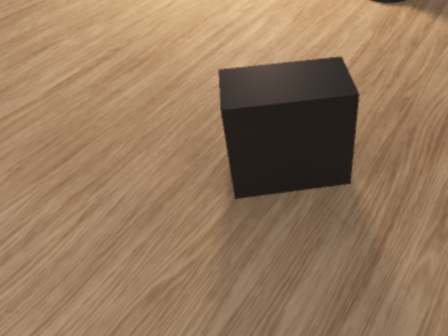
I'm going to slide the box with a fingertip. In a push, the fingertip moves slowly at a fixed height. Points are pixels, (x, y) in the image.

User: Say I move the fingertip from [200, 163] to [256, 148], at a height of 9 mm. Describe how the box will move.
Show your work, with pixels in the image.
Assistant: In the image, it goes mostly right.
The center of mass is at [287, 129]. Projected to the push's height, it's at [288, 162].
The push's line passes above the center of mass.
Pushing right, above the center of mass, turns it clockwise.
Answer: It slides, and turns clockwise by about 15° (seen from above).
